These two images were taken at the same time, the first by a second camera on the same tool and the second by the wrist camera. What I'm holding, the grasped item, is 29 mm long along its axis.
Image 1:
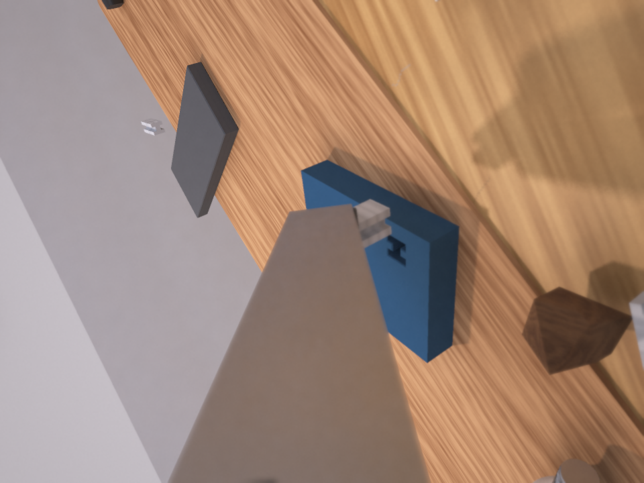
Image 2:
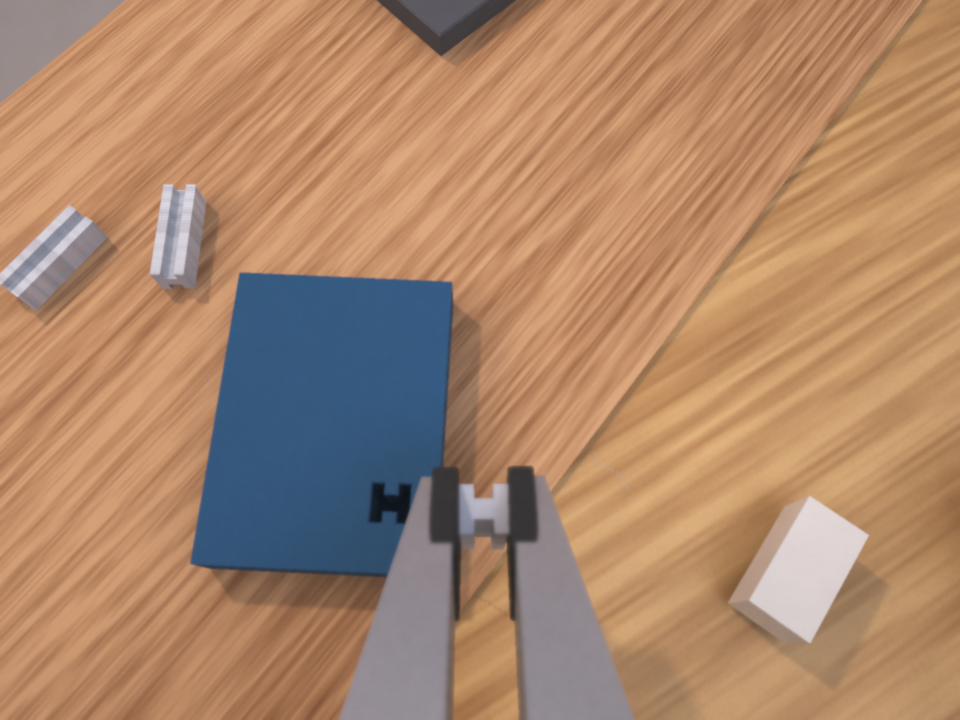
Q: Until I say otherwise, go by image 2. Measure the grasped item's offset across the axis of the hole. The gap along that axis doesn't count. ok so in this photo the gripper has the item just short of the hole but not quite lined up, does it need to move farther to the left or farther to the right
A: farther to the left
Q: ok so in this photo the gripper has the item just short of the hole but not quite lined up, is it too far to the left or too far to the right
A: too far to the right
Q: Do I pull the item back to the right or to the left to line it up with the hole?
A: left
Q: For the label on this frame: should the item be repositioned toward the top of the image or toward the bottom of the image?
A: Top
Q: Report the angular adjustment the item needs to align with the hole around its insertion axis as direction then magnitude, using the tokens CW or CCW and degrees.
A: CW 3.2
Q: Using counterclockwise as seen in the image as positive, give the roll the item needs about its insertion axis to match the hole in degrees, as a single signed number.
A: -3.2
